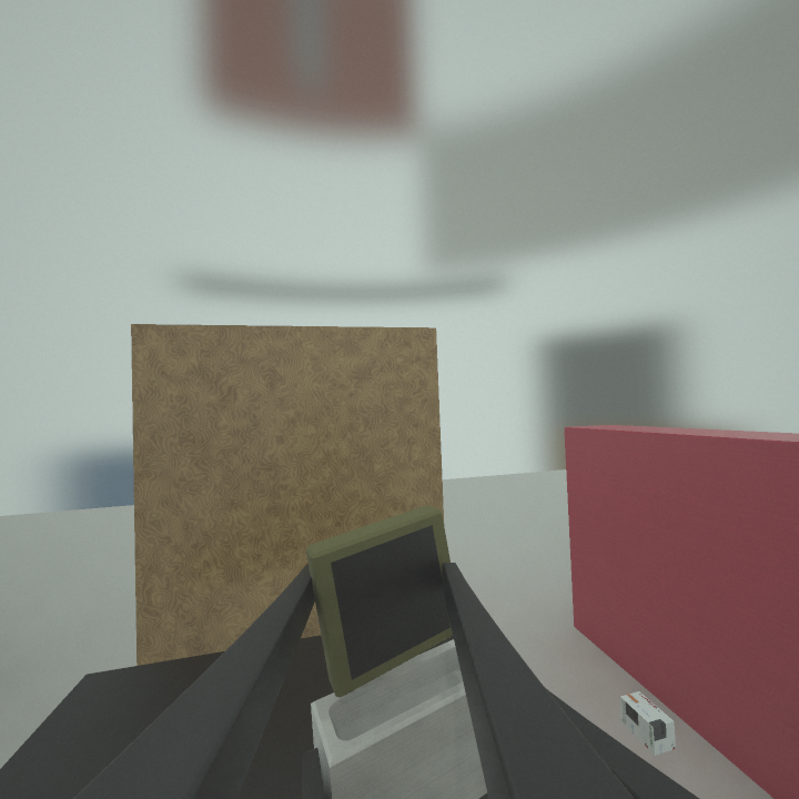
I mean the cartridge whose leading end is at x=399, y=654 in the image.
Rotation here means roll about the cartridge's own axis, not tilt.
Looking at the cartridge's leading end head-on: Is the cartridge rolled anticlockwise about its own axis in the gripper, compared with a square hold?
No

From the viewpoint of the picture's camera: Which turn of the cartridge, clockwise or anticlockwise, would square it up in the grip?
Clockwise

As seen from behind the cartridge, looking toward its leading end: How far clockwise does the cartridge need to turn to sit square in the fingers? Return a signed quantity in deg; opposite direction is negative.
+26

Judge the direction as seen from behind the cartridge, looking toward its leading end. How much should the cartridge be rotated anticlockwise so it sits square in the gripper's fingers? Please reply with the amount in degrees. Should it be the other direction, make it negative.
-26
